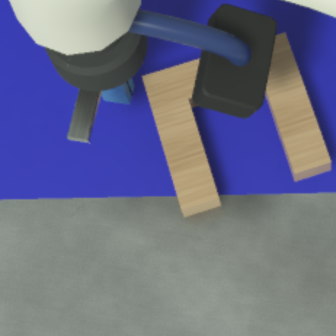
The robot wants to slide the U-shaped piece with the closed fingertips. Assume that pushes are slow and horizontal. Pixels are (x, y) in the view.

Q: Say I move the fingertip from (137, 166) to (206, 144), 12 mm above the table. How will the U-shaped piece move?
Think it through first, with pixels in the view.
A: In the view, it goes mostly right.
The center of mass is at (232, 112).
The push's line passes below the center of mass.
Pushing right, below the center of mass, turns it counterclockwise.
Answer: It slides, and turns counterclockwise by about 10° (seen from above).
